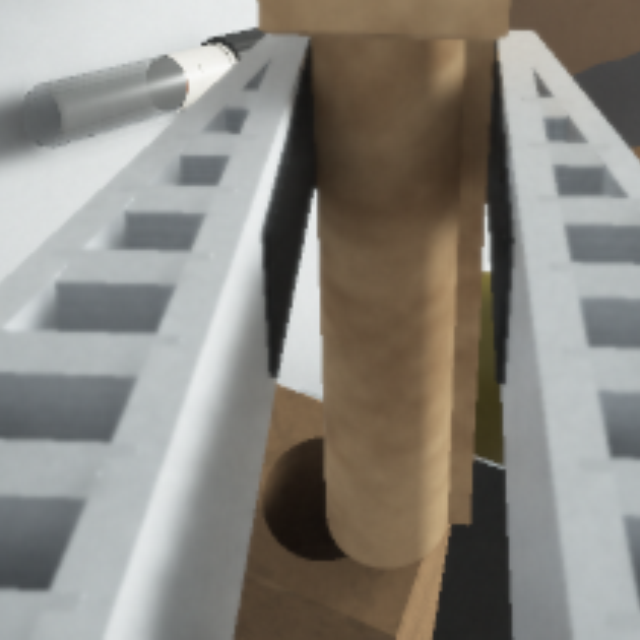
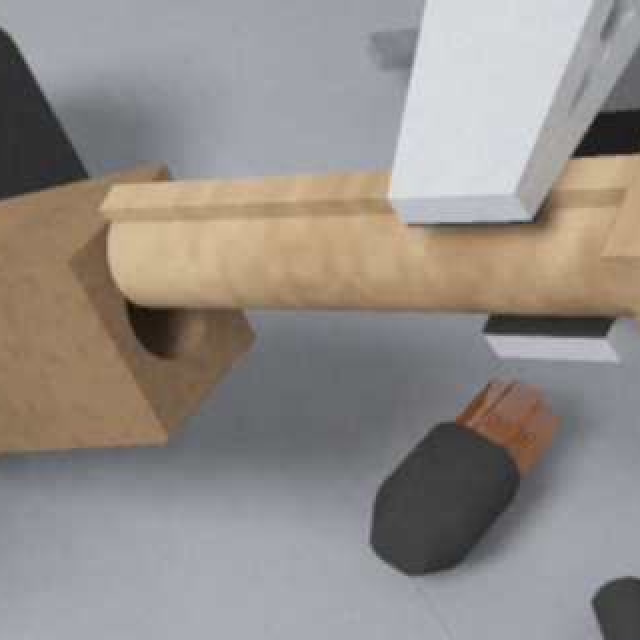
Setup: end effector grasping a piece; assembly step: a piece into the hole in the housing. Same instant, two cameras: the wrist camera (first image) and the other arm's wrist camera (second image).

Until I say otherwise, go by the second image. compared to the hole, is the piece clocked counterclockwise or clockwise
counterclockwise

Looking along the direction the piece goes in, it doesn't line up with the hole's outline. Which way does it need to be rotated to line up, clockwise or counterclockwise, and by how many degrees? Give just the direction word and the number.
clockwise 18

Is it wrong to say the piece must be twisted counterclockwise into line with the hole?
Yes

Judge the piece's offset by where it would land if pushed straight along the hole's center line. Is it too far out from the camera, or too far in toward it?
Too far in toward the camera, 4 mm.

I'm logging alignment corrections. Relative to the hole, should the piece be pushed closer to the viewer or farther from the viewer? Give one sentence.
It should be pushed farther from the viewer.

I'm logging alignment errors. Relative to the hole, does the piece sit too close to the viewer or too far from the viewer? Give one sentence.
It sits too close to the viewer.

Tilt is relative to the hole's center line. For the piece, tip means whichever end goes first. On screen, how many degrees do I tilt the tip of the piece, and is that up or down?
7°, down

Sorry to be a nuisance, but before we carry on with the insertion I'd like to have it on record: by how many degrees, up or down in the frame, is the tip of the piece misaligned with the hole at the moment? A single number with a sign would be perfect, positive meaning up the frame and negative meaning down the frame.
+7°

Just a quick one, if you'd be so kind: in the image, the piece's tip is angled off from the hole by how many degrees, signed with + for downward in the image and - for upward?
-7°

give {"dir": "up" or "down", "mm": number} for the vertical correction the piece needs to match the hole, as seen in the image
{"dir": "down", "mm": 7}

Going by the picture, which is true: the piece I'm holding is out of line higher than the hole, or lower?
higher
